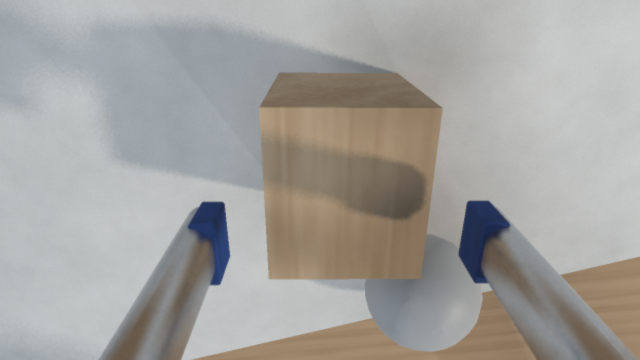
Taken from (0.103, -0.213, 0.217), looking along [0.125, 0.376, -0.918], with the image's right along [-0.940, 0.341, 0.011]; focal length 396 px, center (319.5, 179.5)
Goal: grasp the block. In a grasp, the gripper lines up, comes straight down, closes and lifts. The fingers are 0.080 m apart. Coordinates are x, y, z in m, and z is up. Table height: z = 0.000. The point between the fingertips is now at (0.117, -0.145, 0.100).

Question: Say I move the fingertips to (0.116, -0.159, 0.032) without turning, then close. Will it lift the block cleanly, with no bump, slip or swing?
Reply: Yes.

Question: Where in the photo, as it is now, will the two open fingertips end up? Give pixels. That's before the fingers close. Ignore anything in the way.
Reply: (247, 134) and (411, 133)

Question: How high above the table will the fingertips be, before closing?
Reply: 0.032 m

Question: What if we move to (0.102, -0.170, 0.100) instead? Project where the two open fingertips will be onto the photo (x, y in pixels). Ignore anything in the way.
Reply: (238, 151) and (493, 150)

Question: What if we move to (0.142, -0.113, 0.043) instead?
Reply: (234, 239) and (390, 238)

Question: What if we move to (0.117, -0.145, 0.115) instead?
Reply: (217, 256) and (479, 254)

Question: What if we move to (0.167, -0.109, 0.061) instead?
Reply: (183, 281) and (349, 279)

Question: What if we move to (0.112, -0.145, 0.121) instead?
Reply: (231, 262) and (506, 260)

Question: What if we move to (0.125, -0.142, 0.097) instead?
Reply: (214, 239) and (441, 238)

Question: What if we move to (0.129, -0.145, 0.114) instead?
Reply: (184, 264) and (440, 263)
